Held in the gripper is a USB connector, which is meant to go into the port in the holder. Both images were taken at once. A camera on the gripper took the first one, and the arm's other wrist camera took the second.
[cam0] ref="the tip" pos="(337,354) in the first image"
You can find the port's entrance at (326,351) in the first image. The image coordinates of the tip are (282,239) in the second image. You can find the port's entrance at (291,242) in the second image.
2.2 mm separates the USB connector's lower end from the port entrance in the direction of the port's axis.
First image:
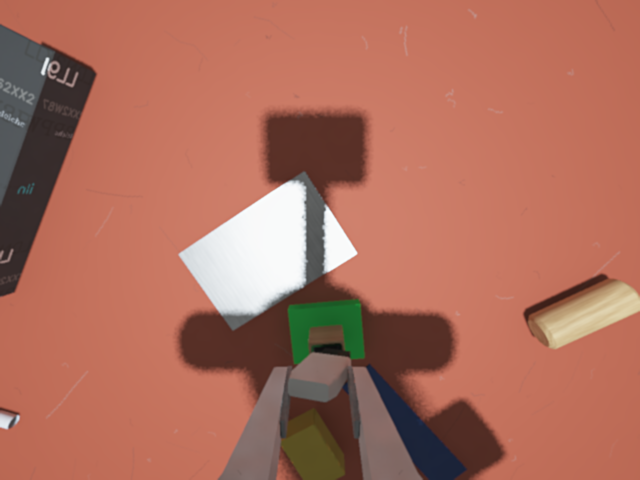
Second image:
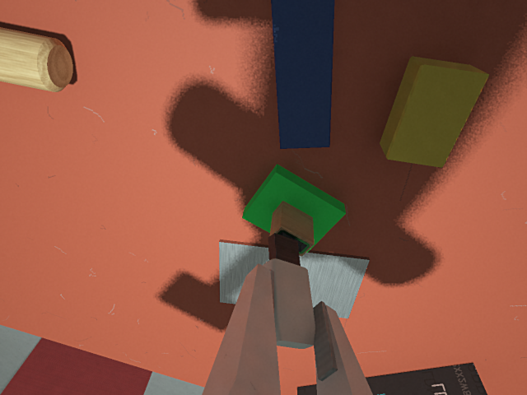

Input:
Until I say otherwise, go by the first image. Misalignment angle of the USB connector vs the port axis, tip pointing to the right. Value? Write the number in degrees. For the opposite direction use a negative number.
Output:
+16
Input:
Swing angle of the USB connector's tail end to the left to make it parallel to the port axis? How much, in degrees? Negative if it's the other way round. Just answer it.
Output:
-16
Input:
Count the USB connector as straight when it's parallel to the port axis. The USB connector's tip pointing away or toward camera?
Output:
away
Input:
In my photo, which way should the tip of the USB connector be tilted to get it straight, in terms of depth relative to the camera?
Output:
Toward the camera
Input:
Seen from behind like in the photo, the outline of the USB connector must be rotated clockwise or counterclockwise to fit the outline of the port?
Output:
counterclockwise
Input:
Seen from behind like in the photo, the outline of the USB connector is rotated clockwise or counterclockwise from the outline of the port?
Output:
clockwise
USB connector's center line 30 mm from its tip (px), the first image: (316,379)
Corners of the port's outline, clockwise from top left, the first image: (313,347), (339,345), (340,355), (314,357)
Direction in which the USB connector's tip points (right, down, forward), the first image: [0.31, 0.03, 0.95]
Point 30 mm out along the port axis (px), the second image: (289,302)
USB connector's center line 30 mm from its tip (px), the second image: (289,315)
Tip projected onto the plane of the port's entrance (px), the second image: (283,235)
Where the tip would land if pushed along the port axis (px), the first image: (337,352)
